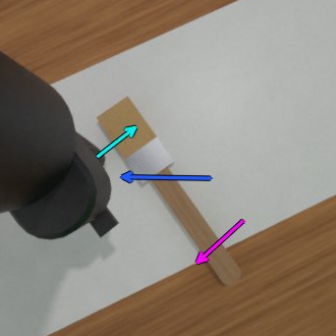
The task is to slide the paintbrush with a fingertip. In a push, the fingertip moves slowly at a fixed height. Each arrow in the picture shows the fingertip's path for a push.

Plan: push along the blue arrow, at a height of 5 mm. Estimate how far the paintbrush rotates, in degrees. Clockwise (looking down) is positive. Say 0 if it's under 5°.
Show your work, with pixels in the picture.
The push goes from (209, 178) to (122, 176).
In the picture, it goes mostly left.
The center of mass is at (163, 179).
The push's line passes through the center of mass.
Pushing left, through the center of mass, slides it with almost no turn.
Answer: 0
